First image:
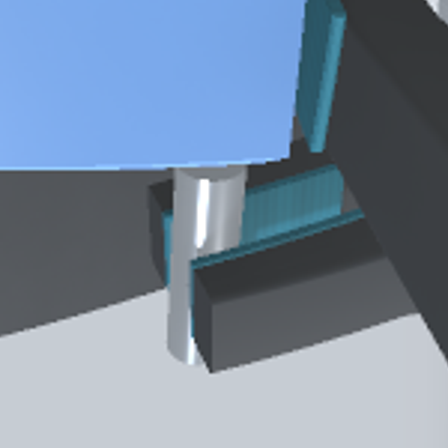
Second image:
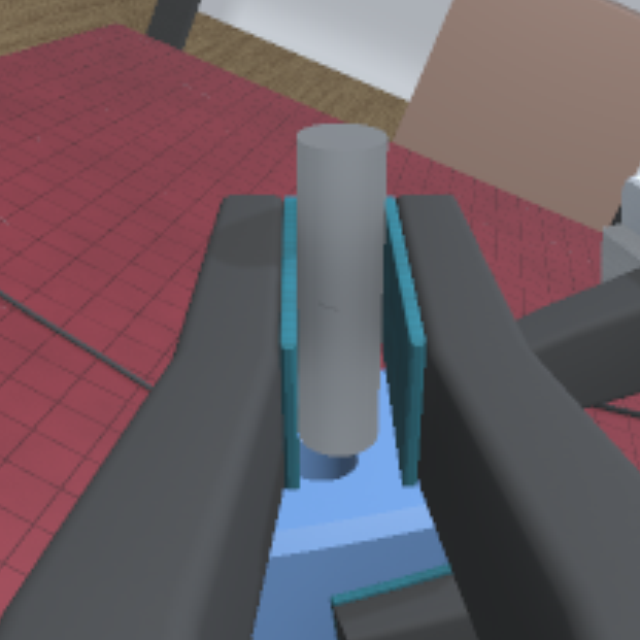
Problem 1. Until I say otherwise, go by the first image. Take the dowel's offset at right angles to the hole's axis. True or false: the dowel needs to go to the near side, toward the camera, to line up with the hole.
True
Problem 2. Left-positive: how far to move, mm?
11 mm
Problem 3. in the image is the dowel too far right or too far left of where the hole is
too far right
